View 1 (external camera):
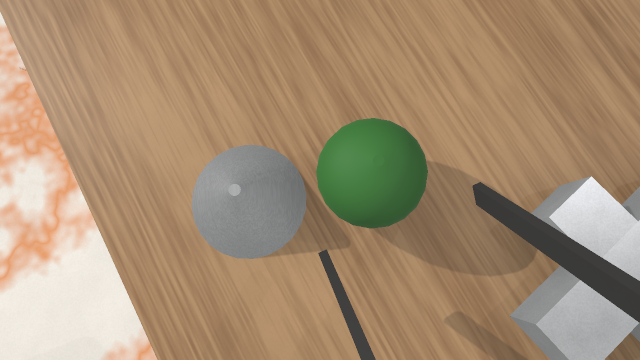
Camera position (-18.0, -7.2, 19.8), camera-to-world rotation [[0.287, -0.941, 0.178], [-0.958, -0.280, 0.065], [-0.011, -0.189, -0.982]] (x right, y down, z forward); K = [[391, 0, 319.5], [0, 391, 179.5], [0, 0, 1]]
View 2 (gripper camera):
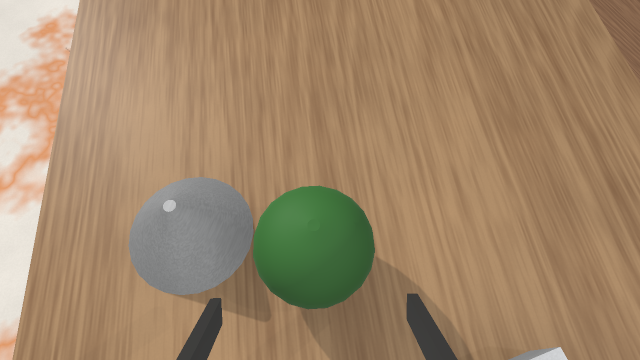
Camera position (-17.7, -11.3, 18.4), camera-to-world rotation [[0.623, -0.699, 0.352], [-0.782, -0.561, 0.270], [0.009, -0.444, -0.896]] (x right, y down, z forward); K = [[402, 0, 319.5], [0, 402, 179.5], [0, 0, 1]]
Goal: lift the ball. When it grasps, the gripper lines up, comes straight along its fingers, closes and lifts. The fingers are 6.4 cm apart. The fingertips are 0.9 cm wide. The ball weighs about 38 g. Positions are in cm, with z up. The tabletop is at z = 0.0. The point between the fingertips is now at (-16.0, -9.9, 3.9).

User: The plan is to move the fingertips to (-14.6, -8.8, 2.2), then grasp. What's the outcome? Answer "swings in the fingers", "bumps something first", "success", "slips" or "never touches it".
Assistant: success

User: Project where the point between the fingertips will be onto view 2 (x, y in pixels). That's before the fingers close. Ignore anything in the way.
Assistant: (315, 268)

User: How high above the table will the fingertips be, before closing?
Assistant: 2.2 cm

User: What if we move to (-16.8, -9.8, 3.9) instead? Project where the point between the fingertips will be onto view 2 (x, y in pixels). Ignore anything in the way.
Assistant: (298, 324)

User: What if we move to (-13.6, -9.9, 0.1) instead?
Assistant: (348, 277)

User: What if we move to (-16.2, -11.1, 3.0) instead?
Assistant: (338, 338)

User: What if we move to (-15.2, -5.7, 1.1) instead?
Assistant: (252, 243)

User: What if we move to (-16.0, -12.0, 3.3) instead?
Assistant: (363, 350)

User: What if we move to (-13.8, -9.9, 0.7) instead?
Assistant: (345, 279)

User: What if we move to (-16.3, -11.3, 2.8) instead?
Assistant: (339, 345)
